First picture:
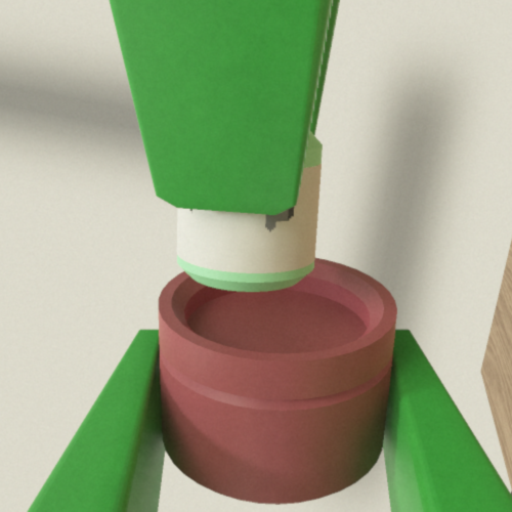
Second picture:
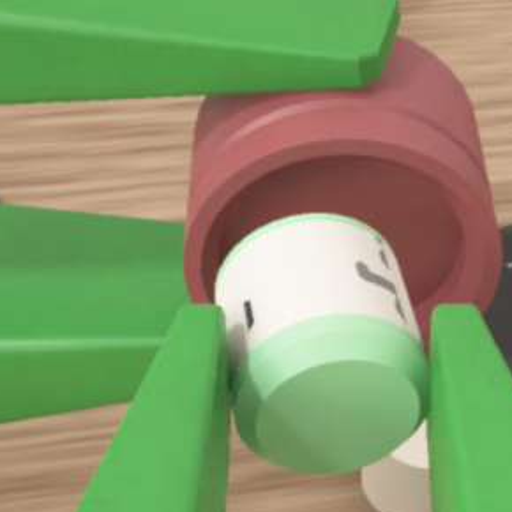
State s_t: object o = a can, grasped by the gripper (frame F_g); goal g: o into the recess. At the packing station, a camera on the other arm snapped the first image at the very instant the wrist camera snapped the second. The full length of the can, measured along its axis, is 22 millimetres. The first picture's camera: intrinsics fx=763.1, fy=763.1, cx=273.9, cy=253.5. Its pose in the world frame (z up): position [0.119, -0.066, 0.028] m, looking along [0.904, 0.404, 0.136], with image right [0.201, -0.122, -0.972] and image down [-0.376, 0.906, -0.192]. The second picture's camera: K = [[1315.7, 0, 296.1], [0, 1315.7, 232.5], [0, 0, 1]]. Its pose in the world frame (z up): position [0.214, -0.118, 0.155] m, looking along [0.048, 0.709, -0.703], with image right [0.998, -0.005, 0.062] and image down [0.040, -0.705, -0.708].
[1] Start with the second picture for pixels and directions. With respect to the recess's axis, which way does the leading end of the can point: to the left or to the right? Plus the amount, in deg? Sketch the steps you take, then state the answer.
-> Leading end at (304, 274)
20 mm back along its center line: (334, 402)
If it were straight, that would be at (307, 404)
The difference has a component of 26.9 px to the right
At about 9.83 px/mm, that's 26.9 / 9.83 = 2.7 mm
Its back end leans asin(2.7 / 20) = 8° that way, so its leading end points to the left
Answer: Left, 8°

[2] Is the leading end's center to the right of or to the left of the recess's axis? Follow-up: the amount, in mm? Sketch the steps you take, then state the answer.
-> Leading end at (304, 274), recess at (342, 269)
Gap along the axis ≈ 6.1 mm
Pushed straight in, it lands at (303, 239)
Its miss has a component of 37.7 px to the left
Scale that way ≈ 8.47 px/mm
Offset = 37.7 / 8.47 = 4.5 mm
Answer: Left, 4.5 mm

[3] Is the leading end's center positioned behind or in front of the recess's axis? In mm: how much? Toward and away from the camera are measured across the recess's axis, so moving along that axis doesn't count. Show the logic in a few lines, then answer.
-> The second picture: leading end at (304, 274), recess at (342, 269)
The first picture: leading end at (245, 274), recess at (277, 299)
Let g be the gap along the axis, d the offset away from the second picture's camera, and s the offset to the right in the second picture
s ≈ -4.4 mm
In the second picture it looks 0.4 mm out along the axis: 0.66 g + 0.75 d + 0.02 s = 0.4
In the first picture it looks 3.6 mm out along the axis: 0.9 g - 0.03 d + 0.44 s = 3.6
Solving: g = 6.0 mm, d = -4.6 mm
Answer: In front, 4.6 mm
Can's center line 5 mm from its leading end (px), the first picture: (246, 242)
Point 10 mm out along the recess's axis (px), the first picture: (279, 241)
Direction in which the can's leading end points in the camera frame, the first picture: [-0.05, 0.96, 0.26]
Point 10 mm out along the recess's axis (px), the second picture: (345, 326)
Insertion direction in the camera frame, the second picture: [-0.01, -0.64, 0.77]
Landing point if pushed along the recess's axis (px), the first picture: (244, 310)
